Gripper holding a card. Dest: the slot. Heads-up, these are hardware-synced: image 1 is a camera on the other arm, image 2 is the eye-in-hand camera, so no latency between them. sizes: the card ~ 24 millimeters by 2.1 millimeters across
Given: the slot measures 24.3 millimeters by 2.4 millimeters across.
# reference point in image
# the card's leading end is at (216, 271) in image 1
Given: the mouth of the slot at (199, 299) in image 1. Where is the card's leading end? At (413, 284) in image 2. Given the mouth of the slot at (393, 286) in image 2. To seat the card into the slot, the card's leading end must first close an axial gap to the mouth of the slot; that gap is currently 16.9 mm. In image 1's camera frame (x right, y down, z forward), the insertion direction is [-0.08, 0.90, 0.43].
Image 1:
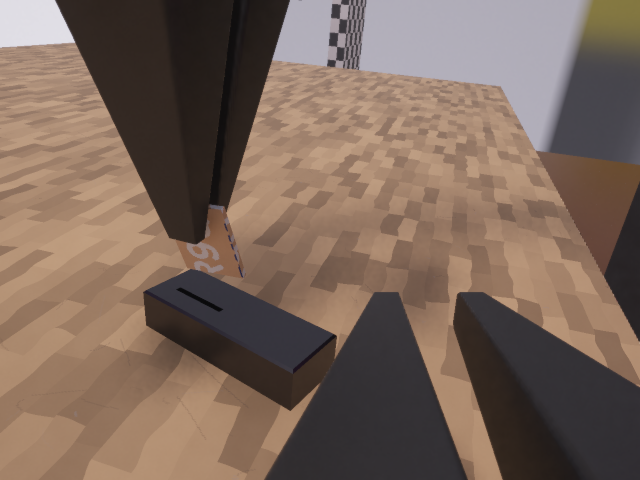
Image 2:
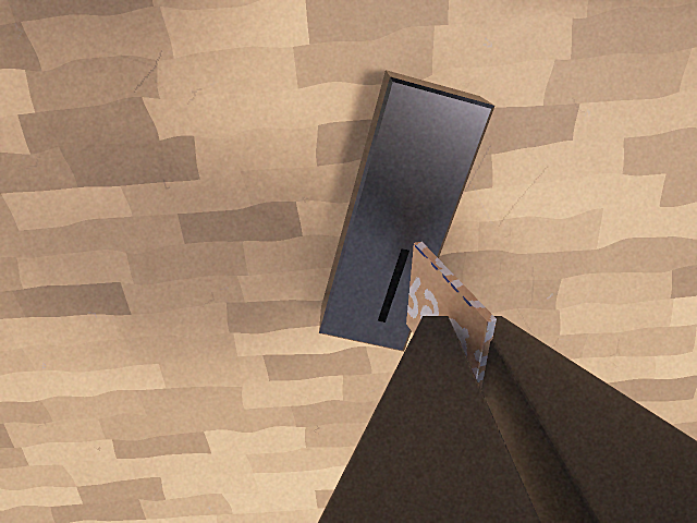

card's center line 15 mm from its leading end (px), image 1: (205, 241)
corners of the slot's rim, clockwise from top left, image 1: (175, 289), (180, 287), (223, 309), (219, 312)
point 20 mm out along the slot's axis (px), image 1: (197, 254)
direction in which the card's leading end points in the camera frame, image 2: [-0.33, -0.49, 0.81]
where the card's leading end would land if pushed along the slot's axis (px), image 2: (406, 255)
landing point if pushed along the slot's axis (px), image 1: (216, 309)
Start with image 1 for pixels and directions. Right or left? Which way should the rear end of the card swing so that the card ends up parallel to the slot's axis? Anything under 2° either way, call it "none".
right
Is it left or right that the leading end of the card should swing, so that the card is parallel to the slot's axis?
left
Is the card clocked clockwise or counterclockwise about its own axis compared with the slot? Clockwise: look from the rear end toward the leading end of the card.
counterclockwise
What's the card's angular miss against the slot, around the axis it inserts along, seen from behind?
14 degrees counterclockwise
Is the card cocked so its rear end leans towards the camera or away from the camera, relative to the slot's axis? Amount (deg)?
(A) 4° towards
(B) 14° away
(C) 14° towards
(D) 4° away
C
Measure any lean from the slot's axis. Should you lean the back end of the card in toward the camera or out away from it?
away
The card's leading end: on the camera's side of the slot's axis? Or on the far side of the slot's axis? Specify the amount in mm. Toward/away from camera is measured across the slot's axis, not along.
camera's side, 8.2 mm
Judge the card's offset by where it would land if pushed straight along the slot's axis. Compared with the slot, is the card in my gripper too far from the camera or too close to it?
It's too close to the camera.
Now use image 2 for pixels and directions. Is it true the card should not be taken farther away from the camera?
No
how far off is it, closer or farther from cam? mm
closer, 9.0 mm
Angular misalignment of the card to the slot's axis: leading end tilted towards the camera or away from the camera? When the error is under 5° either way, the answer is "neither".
towards
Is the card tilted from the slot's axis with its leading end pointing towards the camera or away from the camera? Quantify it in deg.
towards, 10°
